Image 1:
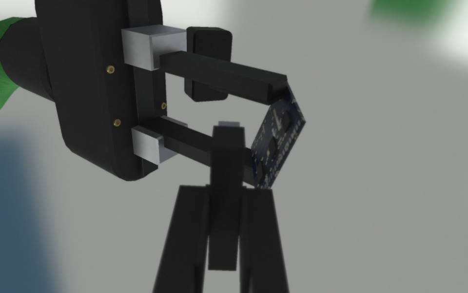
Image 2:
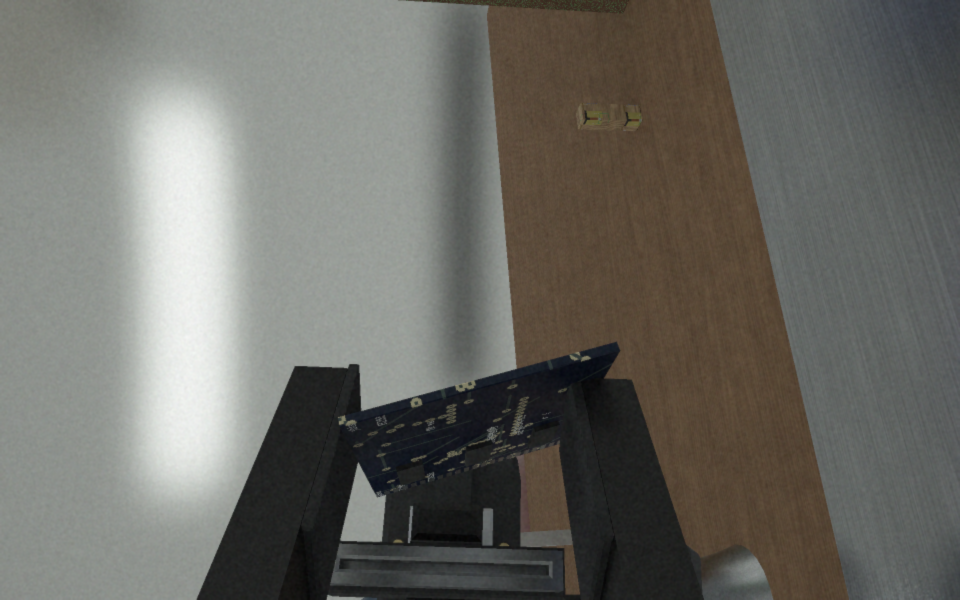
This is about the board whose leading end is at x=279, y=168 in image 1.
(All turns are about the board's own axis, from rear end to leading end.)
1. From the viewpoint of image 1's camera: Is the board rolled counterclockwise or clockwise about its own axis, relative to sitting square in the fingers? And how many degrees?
Clockwise, 18°
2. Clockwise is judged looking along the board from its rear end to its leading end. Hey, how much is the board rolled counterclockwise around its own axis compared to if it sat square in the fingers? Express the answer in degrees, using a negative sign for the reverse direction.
18
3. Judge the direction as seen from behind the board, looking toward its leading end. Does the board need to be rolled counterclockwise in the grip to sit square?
No
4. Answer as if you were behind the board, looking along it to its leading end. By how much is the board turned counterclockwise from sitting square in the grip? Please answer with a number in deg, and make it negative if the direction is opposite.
18
